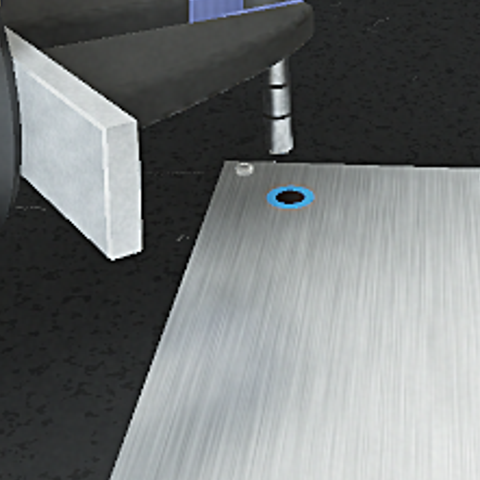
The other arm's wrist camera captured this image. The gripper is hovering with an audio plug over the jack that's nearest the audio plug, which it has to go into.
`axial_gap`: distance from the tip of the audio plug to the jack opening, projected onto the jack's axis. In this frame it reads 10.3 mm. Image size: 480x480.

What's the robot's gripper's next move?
Move the audio plug 2.2 mm to the right and 3.4 mm toward the viewer. Then push it straight in.

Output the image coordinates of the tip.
(279, 150)

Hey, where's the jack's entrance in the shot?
(290, 197)

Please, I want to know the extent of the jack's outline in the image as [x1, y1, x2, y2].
[275, 190, 304, 204]

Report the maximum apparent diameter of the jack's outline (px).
29

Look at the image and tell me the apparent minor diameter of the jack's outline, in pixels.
14

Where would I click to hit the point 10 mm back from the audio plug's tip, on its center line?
(277, 110)

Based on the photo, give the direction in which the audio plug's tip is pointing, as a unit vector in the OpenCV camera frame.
[0.04, 0.96, 0.29]

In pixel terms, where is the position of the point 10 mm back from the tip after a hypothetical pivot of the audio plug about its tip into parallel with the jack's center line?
(278, 110)

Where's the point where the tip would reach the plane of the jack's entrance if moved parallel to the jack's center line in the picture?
(280, 190)
